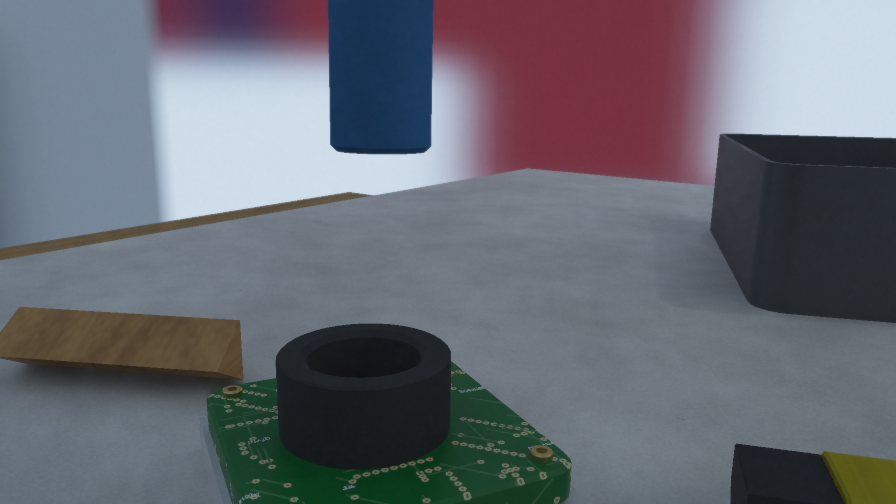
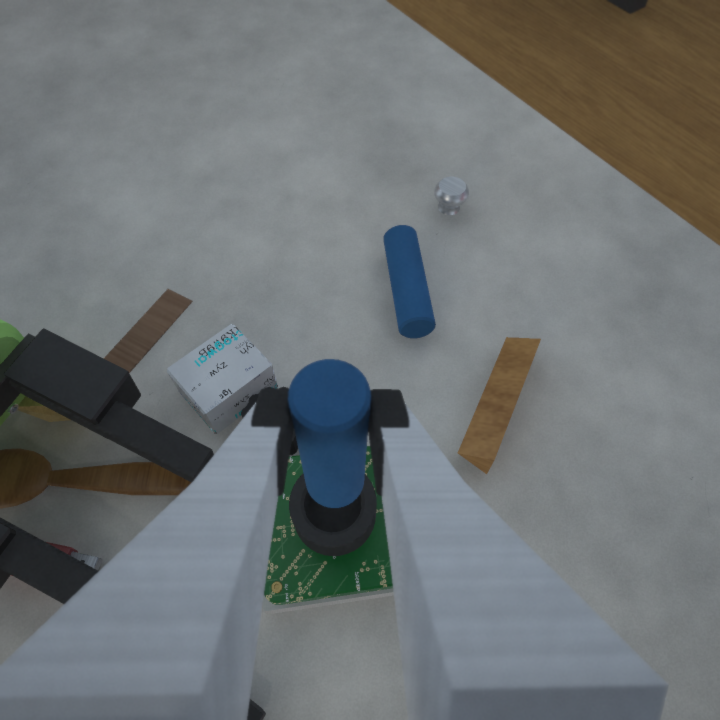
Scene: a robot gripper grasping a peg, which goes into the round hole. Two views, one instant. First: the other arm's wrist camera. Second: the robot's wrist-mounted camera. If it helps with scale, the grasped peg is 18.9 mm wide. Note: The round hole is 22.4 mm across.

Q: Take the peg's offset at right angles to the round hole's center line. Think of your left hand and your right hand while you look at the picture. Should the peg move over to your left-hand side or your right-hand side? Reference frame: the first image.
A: It should move over to the left-hand side.
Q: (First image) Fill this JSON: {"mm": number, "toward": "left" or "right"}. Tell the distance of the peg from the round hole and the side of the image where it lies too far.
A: {"mm": 3.6, "toward": "right"}
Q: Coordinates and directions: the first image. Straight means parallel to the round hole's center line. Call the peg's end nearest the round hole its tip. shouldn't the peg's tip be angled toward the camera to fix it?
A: no
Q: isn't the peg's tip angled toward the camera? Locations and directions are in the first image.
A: yes
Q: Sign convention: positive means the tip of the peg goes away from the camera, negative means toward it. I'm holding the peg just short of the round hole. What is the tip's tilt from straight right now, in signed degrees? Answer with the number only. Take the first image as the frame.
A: -2
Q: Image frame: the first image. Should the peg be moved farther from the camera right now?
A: No
